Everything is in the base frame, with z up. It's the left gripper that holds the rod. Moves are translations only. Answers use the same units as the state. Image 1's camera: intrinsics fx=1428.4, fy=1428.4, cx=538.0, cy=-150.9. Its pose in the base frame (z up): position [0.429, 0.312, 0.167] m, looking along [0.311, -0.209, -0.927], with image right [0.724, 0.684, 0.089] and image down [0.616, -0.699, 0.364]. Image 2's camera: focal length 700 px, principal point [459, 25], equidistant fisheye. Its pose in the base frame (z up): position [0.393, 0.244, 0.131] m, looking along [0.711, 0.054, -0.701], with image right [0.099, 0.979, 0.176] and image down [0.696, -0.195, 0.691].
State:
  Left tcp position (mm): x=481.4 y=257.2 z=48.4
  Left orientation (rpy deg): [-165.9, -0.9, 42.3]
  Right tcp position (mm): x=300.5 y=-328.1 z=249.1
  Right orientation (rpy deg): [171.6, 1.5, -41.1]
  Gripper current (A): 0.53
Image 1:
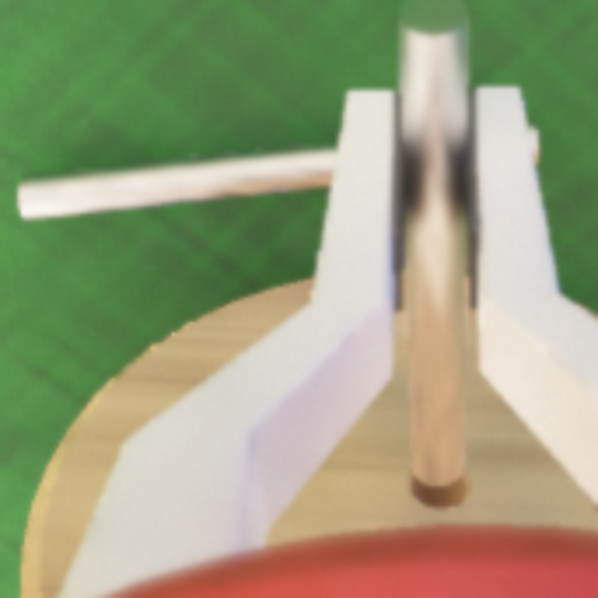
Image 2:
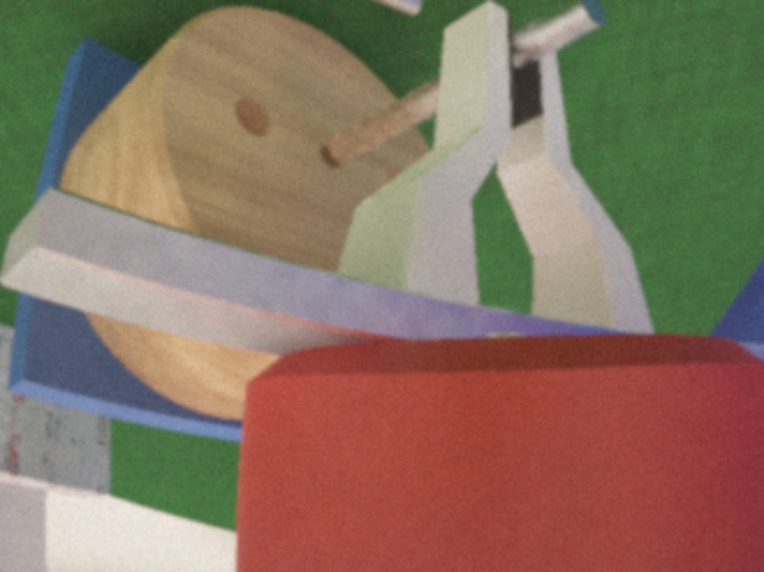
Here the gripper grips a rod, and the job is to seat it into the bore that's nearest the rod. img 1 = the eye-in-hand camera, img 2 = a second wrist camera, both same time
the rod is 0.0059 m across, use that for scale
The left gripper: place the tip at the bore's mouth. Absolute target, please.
x=483.9 y=254.8 z=48.1
